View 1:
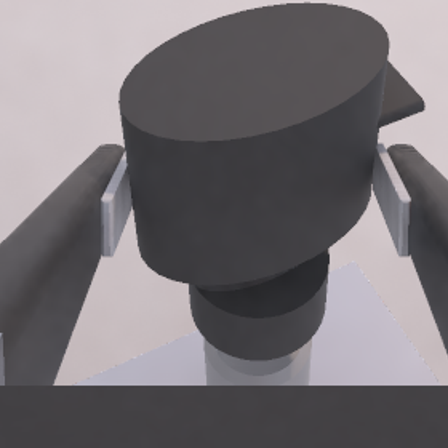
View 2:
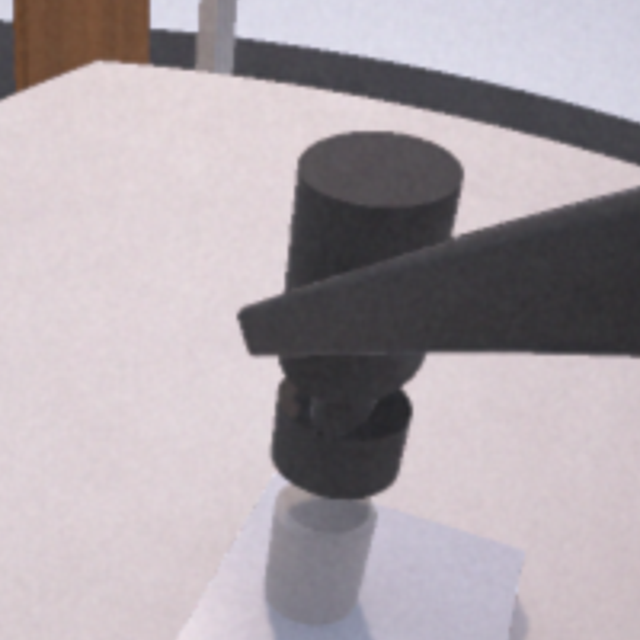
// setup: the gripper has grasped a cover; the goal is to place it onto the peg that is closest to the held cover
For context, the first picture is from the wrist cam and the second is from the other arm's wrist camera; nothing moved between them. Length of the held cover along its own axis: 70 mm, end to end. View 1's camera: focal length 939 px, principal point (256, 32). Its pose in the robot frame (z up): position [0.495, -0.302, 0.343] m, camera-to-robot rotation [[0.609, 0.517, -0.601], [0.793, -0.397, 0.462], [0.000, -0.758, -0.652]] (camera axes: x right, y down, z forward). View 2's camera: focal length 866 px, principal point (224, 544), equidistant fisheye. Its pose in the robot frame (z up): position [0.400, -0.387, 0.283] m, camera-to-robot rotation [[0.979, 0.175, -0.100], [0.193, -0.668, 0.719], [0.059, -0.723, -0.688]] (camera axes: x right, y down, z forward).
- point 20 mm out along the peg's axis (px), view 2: (339, 435)
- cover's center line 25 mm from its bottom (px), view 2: (351, 364)
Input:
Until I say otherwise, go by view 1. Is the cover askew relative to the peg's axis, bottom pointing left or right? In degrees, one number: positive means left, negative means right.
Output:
0
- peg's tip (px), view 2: (327, 503)
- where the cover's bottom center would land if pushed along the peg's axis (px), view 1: (257, 333)
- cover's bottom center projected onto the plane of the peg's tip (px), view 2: (327, 503)
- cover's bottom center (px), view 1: (258, 299)
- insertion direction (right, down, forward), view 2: [-0.06, 0.72, 0.69]
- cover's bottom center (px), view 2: (335, 458)
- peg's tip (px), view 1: (257, 333)
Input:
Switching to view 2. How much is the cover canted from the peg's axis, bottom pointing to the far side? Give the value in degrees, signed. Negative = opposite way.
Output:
0
